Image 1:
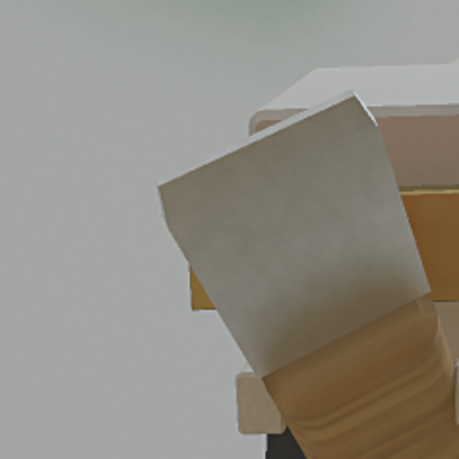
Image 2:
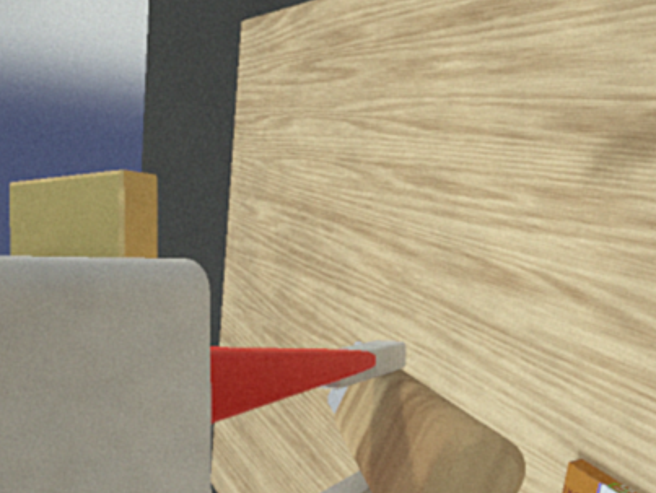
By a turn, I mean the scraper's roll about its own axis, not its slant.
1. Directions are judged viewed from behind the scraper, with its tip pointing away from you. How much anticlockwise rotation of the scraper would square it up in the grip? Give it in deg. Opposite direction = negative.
27.8
